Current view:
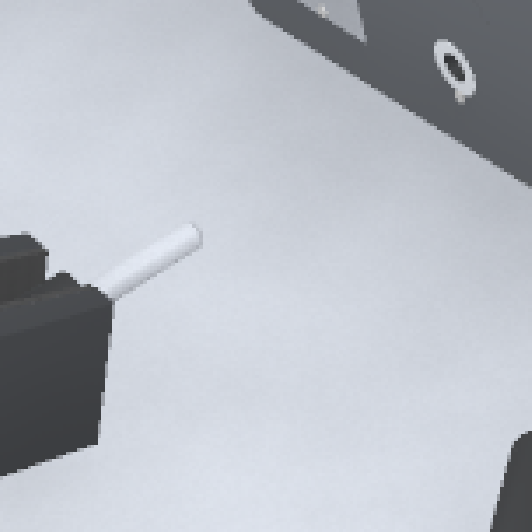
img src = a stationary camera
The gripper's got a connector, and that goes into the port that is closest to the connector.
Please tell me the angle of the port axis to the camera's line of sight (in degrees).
65°
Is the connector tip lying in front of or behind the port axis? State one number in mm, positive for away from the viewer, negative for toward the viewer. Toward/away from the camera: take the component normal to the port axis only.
0.8
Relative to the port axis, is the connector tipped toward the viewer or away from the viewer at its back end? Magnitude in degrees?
0°
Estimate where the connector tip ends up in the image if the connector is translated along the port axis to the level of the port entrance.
(454, 71)
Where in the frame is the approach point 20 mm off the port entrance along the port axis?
(342, 137)
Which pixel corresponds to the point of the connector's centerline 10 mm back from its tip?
(133, 271)
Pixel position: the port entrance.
(455, 67)
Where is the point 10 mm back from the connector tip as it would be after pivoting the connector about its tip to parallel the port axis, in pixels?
(133, 271)
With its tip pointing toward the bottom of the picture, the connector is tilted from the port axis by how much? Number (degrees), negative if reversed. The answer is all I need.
0
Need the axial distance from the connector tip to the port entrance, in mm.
43.9 mm
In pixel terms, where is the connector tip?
(197, 231)
